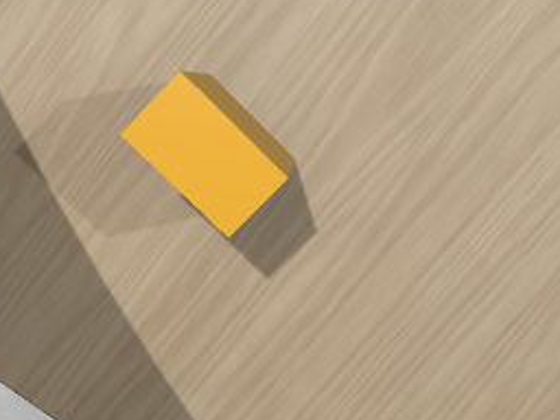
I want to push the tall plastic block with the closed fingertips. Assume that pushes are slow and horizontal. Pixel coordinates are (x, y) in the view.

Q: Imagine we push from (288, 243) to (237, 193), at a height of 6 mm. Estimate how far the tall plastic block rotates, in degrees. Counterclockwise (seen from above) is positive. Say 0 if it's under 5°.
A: -33
